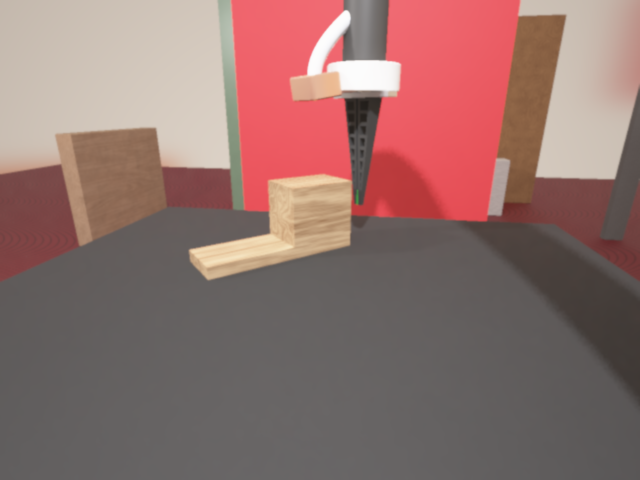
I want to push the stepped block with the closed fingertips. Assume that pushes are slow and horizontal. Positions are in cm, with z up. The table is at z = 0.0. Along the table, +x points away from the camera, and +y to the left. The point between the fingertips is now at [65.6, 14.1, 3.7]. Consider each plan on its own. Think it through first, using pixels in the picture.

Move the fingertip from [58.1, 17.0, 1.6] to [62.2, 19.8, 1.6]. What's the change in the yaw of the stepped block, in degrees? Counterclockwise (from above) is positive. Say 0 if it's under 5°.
Center of mass: [299, 220]
Path: [336, 242] to [309, 230]
Looking along the push, its line passes 1.5 cm right of the center of mass.
Pushing on the right turns it counterclockwise.
Answer: 22

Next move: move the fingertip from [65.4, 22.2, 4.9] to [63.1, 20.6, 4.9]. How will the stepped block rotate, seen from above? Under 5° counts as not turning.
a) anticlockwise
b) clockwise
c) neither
Center of mass: [299, 220]
Path: [288, 194] to [301, 198]
Looking along the push, its line passes 1.4 cm left of the center of mass.
Pushing on the left turns it clockwise.
Answer: b
